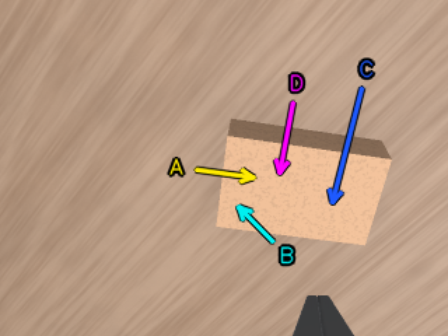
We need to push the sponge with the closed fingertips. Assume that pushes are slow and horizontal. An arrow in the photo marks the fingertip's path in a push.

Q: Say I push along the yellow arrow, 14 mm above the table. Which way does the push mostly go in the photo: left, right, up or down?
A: right

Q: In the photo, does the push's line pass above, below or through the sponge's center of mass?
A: Through it

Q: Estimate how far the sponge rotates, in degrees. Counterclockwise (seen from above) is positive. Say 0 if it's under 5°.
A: 0
